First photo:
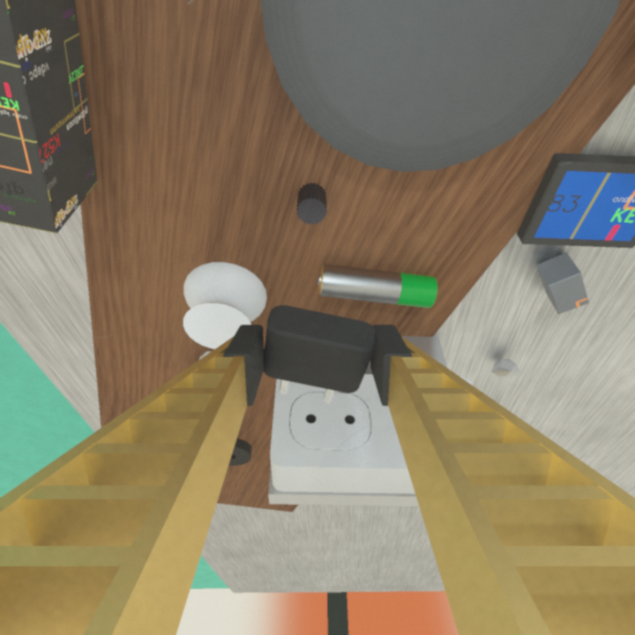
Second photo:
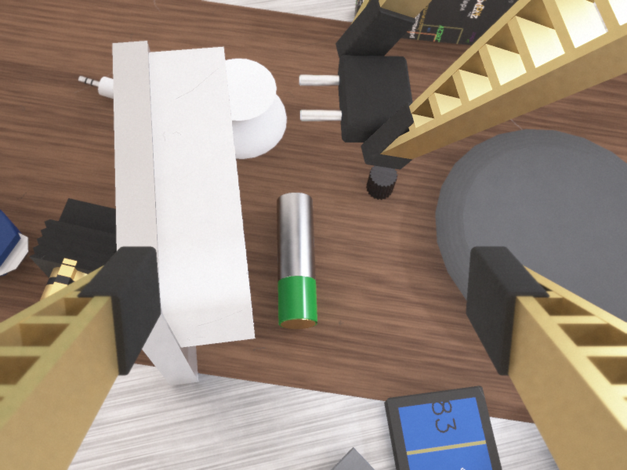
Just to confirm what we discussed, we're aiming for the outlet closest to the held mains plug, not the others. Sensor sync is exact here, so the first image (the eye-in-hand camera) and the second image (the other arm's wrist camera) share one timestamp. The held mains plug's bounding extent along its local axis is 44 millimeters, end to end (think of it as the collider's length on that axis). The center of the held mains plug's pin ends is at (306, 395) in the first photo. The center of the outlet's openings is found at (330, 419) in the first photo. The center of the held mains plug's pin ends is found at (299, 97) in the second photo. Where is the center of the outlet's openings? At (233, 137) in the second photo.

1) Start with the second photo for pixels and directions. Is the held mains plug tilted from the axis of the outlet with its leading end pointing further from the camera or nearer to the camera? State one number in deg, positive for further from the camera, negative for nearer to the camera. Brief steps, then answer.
Leading end at (299, 97)
30 mm back along its center line: (373, 98)
If it were straight, that would be at (372, 91)
The difference has a component of 1.0 px nearer to the camera
At about 0.53 px/mm, that's 1.0 / 0.53 = 1.9 mm
Its back end leans asin(1.9 / 30) = 4° that way, so its leading end points further from the camera
Answer: +4

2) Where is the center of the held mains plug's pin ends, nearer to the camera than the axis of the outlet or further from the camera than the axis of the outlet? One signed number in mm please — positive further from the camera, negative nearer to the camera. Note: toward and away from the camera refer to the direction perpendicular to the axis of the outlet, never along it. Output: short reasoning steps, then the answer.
The second photo: leading end at (299, 97), outlet at (233, 137)
The first photo: leading end at (306, 395), outlet at (330, 419)
Let g be the gap along the axis, d the offset away from the second photo's camera, and s the offset downward in the second photo
s ≈ -13.3 mm
In the second photo it looks 28.1 mm out along the axis: 1.0 g = 28.1
In the first photo it looks -11.6 mm across the axis (right is positive): -0.66 d + 0.75 s = -11.6
Solving: g = 28.1 mm, d = 2.5 mm
Answer: +2.5

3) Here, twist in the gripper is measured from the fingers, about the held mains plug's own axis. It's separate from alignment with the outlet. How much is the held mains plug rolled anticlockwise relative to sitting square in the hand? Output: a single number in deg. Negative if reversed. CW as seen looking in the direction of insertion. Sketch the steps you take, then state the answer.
Across its leading end, its midline runs from (299, 76) to (300, 119)
Square in the fingers, that would run from (299, 74) to (300, 121)
So it's rolled about 7° clockwise
Answer: -7

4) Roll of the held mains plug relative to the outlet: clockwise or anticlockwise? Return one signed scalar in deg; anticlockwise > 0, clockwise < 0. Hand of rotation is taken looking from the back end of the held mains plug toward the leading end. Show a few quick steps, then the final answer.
Across its leading end, its midline runs from (299, 76) to (300, 119)
Matched to the outlet, that would run from (299, 74) to (300, 121)
So it's rolled about 7° clockwise
Answer: -7

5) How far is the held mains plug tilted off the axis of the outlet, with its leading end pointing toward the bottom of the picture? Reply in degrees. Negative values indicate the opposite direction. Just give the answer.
-6

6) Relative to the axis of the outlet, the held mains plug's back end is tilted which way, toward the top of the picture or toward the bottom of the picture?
Down

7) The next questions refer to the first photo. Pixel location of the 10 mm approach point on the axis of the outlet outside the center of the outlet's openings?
(331, 408)

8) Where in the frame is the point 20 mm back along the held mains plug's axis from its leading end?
(313, 366)

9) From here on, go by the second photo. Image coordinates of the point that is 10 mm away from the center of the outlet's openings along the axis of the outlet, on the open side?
(258, 134)

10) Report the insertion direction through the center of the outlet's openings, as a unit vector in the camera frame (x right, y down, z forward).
[-0.99, 0.11, -0.10]

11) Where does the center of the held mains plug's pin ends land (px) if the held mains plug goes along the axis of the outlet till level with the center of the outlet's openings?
(229, 103)

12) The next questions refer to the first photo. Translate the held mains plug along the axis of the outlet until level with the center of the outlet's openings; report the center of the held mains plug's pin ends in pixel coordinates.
(304, 428)

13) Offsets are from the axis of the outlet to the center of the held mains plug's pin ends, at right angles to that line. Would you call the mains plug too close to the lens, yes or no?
Yes

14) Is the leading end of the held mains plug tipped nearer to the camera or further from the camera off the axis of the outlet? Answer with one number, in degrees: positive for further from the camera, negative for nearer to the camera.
-1
